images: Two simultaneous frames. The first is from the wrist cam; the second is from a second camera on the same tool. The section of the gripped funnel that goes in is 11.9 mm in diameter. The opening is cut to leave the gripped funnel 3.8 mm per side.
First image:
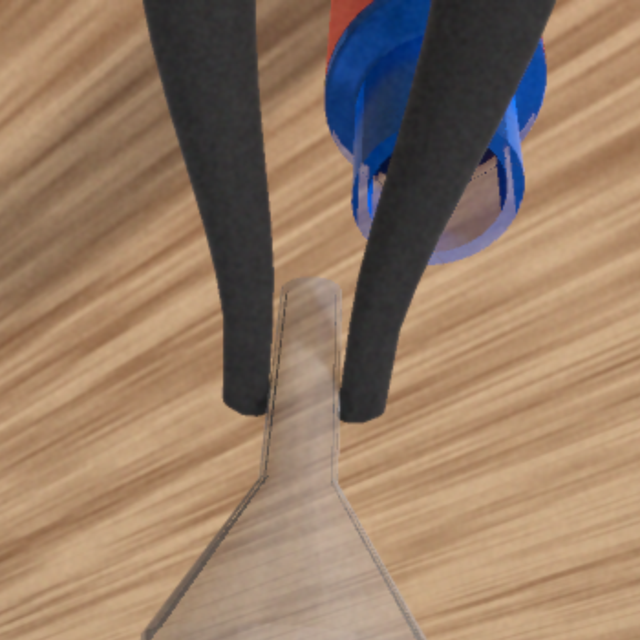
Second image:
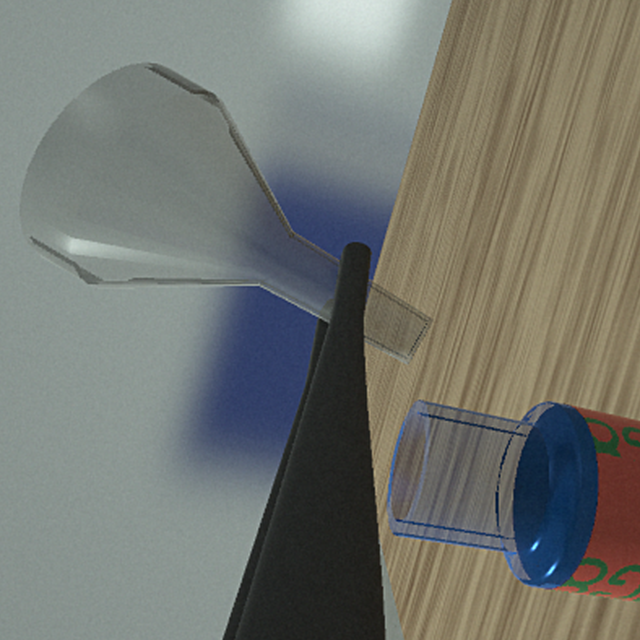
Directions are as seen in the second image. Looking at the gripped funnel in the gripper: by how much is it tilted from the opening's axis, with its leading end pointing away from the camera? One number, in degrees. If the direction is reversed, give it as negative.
-14
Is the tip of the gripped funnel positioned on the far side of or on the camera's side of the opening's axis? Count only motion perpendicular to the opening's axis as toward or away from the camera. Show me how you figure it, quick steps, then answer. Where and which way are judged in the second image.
The second image: leading end at (420, 342), opening at (407, 465)
The first image: leading end at (311, 291), opening at (436, 196)
Let g be the gap along the axis, d the offset away from the second image's camera, and s the offset downward in the second image
s ≈ -22.2 mm
In the second image it looks 1.6 mm out along the axis: 0.96 g + 0.27 d + 0.03 s = 1.6
In the first image it looks -19.3 mm across the axis (right is positive): 0.69 d + 0.72 s = -19.3
Solving: g = 3.7 mm, d = -4.8 mm
Answer: camera's side
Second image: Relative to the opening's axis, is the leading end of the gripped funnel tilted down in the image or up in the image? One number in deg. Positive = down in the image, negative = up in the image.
18
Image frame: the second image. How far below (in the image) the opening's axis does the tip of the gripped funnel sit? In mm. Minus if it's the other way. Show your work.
Leading end at (420, 342), opening at (407, 465)
Gap along the axis ≈ 3.6 mm
Pushed straight in, it lands at (439, 346)
Its miss has a component of 122.9 px up in the image
Scale that way ≈ 5.53 px/mm
Offset = 122.9 / 5.53 = 22.2 mm
Answer: -22.2
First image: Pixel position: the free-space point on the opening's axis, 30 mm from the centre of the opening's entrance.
(441, 337)
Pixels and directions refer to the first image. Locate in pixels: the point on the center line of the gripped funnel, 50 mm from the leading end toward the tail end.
(289, 605)
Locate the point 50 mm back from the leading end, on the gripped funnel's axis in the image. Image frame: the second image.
(191, 209)
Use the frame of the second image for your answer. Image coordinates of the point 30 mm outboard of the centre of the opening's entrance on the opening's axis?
(242, 435)
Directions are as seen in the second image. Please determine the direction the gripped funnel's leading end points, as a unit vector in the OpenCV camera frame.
[0.87, 0.50, -0.05]
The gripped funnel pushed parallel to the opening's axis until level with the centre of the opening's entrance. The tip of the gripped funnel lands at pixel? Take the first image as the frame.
(312, 276)
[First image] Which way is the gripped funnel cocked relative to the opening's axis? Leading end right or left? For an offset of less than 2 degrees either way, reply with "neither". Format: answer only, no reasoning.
neither
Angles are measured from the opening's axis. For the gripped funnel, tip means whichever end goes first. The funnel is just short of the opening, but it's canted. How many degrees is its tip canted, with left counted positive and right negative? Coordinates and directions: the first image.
-2°
